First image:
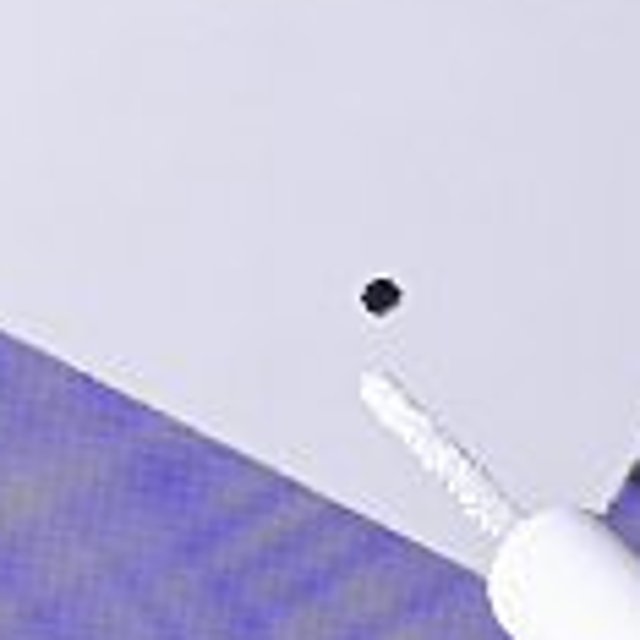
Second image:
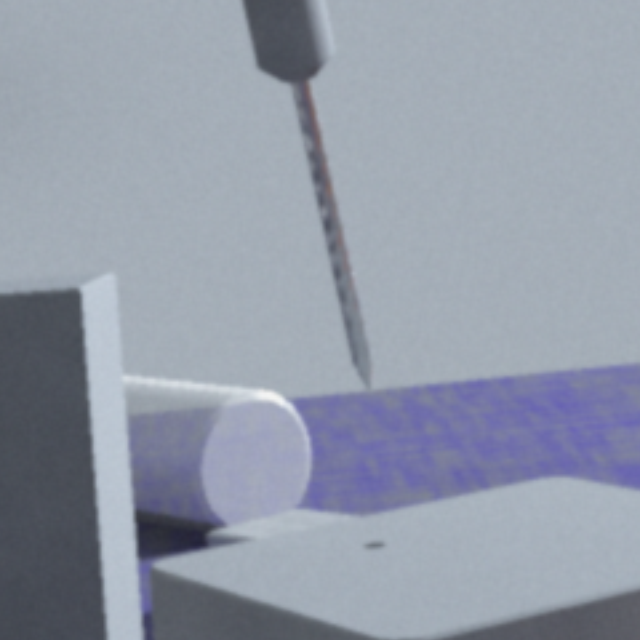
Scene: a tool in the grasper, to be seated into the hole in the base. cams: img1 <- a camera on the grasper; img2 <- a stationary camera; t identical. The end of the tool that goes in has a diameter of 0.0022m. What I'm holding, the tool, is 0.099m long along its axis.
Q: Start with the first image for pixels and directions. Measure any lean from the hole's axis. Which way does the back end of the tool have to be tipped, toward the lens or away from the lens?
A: Away from the lens

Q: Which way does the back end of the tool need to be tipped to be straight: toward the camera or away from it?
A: The back end needs to be tipped away from the camera.

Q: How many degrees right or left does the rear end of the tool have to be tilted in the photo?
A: 19° left.

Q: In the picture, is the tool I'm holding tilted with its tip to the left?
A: Yes

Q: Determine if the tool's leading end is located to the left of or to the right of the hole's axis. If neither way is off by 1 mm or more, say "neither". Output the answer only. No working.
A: neither

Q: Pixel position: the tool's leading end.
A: (364, 373)

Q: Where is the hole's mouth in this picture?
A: (382, 297)

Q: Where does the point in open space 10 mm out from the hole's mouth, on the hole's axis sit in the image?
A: (372, 350)

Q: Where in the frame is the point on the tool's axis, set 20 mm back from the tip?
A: (458, 471)

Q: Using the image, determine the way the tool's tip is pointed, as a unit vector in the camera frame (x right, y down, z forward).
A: [-0.36, -0.32, 0.88]

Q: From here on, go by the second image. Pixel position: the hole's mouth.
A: (373, 545)

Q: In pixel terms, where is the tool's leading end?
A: (369, 389)

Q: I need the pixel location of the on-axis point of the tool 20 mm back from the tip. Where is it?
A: (332, 221)

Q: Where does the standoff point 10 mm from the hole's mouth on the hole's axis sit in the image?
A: (366, 451)

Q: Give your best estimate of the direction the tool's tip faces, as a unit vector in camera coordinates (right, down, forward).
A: [0.18, 0.94, 0.29]

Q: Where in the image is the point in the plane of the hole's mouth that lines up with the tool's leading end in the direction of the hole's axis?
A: (381, 545)

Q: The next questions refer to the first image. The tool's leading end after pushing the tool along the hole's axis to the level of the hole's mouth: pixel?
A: (381, 283)
